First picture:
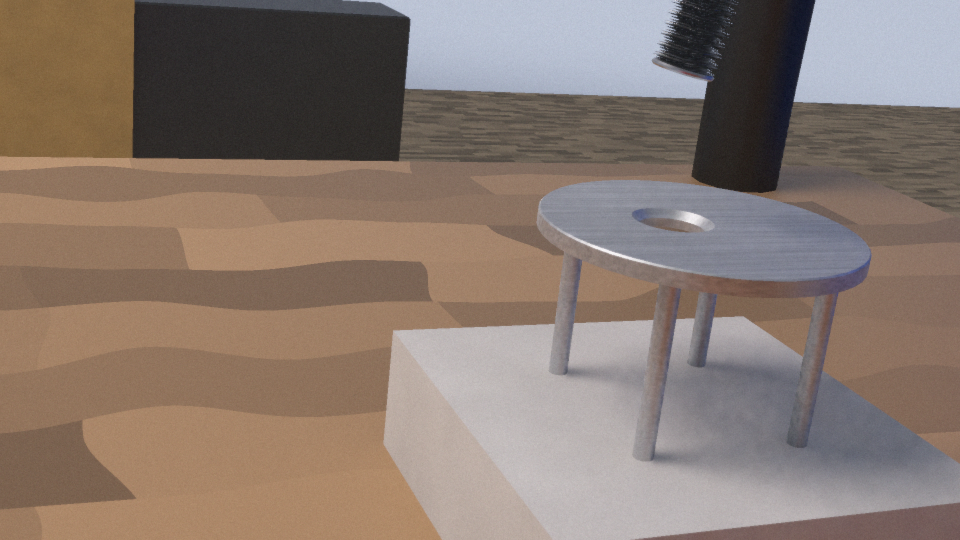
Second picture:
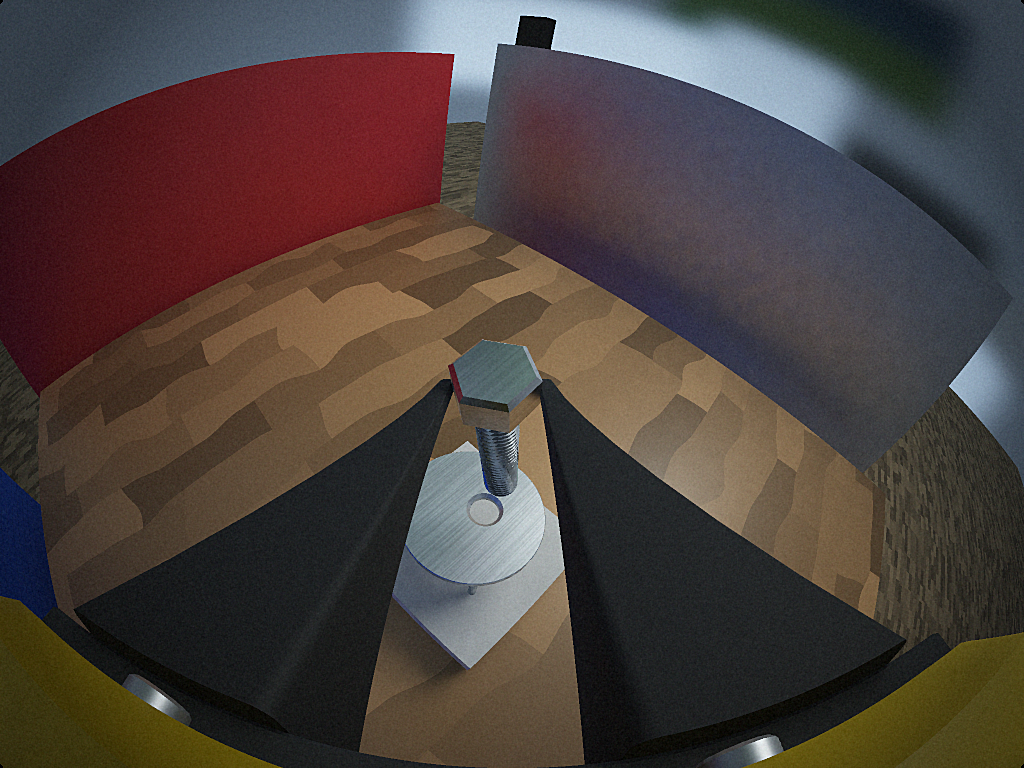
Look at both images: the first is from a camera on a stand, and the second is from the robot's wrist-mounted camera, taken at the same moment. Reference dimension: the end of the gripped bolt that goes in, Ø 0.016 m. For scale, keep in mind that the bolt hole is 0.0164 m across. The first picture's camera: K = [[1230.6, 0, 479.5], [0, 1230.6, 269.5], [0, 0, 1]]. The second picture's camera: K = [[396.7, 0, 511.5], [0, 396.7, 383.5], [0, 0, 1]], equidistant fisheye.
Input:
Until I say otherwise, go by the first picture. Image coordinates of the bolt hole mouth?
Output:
(672, 219)
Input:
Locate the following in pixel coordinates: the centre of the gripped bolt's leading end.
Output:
(681, 71)
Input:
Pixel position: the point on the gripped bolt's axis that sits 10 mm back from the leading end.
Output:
(695, 31)
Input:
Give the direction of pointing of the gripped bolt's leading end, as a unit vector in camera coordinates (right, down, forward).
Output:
[-0.28, 0.92, 0.28]
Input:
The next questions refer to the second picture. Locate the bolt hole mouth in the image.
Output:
(484, 509)
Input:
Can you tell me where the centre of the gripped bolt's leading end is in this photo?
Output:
(500, 482)
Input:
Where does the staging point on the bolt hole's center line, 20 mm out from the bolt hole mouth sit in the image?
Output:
(488, 492)
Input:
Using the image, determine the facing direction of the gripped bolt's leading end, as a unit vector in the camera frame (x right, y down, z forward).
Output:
[0.00, 0.60, 0.80]
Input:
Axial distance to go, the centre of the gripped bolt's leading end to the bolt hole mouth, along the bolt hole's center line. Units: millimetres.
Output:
35.6 mm
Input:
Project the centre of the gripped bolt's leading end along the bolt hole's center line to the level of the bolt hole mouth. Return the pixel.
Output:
(492, 513)
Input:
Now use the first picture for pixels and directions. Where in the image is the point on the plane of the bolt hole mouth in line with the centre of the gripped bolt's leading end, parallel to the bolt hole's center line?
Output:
(659, 214)
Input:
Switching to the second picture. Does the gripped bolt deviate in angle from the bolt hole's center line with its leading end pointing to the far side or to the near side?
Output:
Far side
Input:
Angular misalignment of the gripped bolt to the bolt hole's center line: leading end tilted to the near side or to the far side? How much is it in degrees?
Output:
Far side, 8 degrees
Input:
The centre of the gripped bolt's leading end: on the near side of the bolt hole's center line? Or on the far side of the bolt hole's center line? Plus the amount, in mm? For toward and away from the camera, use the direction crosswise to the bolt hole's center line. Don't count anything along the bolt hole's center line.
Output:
Near side, 1.2 mm
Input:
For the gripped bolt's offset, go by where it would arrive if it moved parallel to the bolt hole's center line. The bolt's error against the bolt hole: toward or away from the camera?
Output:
Toward
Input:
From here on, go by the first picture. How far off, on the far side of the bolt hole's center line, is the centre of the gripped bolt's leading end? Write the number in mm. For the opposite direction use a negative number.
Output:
+3.1
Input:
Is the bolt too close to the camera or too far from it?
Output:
Too far
